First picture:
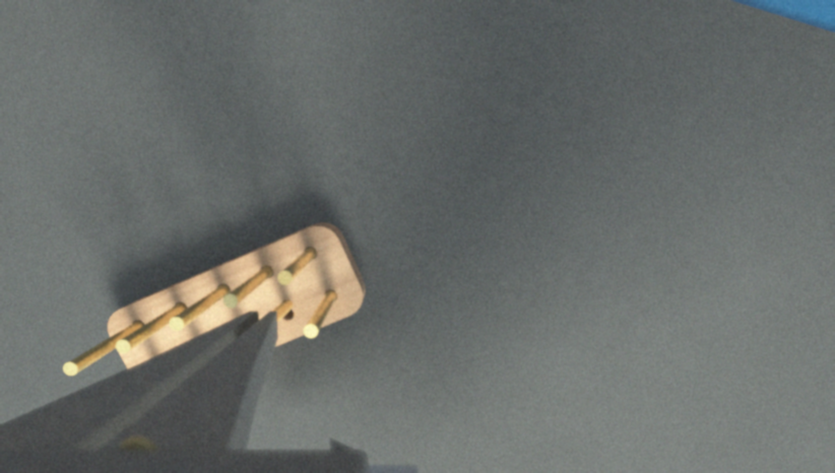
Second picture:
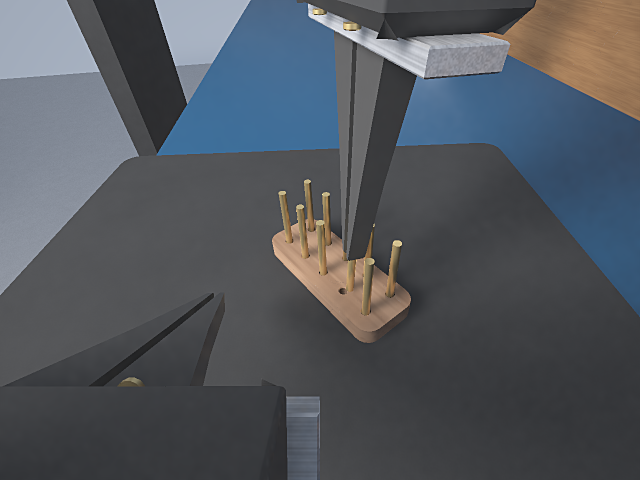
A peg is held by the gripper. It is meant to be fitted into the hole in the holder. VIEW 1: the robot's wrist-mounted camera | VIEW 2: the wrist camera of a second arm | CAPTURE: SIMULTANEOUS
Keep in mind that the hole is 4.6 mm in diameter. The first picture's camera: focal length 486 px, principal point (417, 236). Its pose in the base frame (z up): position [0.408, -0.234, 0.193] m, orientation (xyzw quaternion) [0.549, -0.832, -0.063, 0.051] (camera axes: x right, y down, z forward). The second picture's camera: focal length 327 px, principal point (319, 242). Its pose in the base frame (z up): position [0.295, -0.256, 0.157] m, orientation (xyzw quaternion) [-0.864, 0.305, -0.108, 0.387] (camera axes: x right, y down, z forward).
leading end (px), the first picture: (287, 304)
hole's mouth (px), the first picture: (287, 314)
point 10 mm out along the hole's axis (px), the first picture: (280, 322)
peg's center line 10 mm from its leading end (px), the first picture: (279, 311)
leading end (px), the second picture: (349, 288)
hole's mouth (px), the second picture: (343, 290)
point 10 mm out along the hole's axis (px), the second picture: (343, 278)
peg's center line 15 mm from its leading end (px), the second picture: (351, 270)
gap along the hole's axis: 0.3 mm
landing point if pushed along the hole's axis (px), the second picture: (349, 289)
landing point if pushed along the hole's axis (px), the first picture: (287, 304)
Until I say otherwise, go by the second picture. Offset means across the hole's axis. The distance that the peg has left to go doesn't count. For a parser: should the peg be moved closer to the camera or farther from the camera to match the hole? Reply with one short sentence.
It should be moved closer to the camera.
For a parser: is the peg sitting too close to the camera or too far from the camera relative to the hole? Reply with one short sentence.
It is too far from the camera.
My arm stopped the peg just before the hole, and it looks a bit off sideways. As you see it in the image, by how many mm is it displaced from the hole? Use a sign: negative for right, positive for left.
-3.6 mm
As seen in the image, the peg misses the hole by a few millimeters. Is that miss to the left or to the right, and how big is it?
To the right, 3.6 mm
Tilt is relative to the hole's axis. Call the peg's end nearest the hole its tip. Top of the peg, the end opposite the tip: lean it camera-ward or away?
Camera-ward
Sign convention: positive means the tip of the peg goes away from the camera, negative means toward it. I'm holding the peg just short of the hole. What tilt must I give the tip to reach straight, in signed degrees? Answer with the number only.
2
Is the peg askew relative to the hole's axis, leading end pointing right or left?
left
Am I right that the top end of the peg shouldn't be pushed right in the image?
Yes
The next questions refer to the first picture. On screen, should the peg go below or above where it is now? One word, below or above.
below
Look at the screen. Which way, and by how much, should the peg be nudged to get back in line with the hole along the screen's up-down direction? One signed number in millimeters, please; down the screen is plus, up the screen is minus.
+3.8 mm
